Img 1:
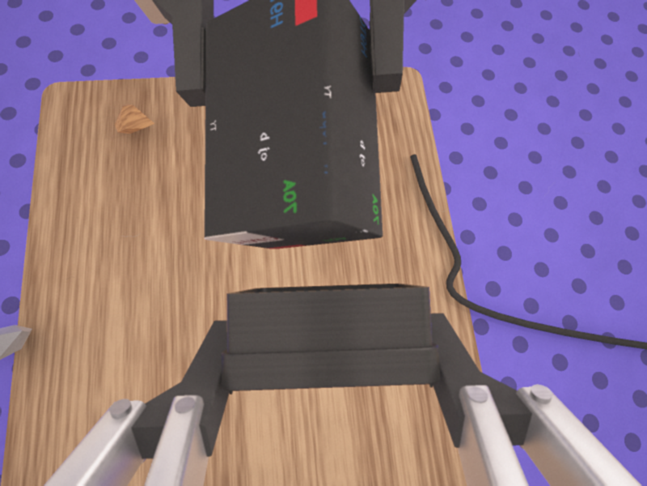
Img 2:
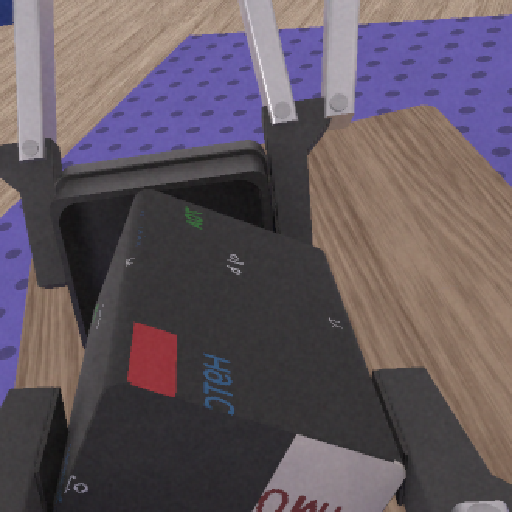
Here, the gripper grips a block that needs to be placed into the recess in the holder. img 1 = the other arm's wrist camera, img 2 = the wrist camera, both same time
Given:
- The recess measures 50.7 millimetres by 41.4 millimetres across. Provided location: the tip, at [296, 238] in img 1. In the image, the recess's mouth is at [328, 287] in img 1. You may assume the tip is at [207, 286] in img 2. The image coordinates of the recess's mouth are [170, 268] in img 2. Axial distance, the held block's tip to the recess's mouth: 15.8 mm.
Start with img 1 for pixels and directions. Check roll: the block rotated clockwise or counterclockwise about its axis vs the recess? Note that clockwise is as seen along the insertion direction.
Clockwise
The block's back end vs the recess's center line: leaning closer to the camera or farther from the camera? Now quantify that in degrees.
3 degrees farther
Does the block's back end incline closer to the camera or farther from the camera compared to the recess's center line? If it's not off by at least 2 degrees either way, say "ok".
Farther
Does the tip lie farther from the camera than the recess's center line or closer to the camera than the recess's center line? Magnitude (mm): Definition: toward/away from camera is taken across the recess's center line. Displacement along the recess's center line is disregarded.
1 mm closer
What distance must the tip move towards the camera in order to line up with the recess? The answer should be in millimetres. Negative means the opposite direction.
-1
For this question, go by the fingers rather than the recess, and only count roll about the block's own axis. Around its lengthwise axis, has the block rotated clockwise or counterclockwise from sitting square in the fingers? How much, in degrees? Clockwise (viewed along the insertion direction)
24 degrees clockwise
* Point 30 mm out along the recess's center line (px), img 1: [325, 193]
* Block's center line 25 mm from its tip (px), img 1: [294, 162]
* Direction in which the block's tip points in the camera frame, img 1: [0.03, 0.99, -0.13]
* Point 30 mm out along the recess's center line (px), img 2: [166, 324]
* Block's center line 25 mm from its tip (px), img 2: [210, 345]
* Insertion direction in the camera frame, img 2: [0.00, -0.45, 0.89]
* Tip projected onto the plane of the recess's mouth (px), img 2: [206, 260]
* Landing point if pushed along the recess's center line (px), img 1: [297, 288]
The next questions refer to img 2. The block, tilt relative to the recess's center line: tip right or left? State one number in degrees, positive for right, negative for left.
-1
